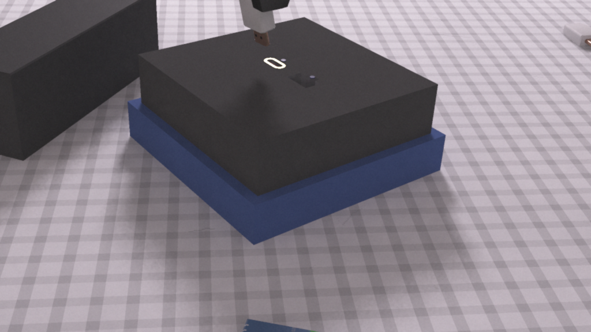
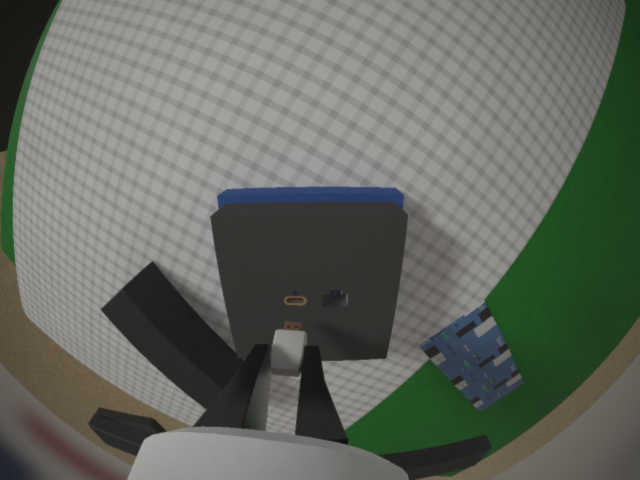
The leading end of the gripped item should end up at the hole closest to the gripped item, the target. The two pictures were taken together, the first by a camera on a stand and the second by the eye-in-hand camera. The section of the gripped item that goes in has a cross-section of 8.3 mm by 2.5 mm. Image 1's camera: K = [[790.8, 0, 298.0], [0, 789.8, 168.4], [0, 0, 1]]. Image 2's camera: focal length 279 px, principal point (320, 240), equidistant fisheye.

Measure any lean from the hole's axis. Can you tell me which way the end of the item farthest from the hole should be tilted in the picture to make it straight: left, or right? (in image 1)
Right
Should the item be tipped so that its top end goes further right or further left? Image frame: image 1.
right
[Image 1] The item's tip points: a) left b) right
b
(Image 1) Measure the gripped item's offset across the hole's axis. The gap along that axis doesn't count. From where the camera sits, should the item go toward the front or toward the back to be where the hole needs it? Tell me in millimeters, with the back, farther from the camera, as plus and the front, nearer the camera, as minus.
+3.3 mm
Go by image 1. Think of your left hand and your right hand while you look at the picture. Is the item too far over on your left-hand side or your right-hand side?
It's too far over on the left-hand side.
